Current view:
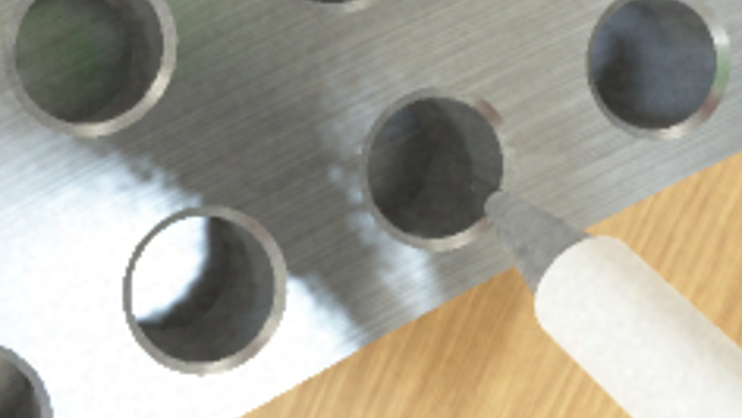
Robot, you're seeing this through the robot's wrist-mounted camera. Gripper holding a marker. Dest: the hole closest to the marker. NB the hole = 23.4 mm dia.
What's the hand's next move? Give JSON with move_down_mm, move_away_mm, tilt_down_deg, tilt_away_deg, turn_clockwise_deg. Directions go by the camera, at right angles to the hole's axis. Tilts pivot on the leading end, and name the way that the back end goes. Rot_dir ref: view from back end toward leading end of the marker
{"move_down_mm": -0.9, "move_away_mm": -3.1, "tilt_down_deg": -22, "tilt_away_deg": -20, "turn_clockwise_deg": 0}
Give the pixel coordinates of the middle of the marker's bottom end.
(471, 179)
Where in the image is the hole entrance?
(439, 168)
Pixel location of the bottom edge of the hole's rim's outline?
(426, 239)
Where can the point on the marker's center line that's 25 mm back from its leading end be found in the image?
(554, 258)
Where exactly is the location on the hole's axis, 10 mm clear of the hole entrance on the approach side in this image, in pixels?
(457, 171)
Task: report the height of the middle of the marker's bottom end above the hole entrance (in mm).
8.1
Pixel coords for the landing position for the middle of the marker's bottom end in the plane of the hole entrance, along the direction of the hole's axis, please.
(456, 176)
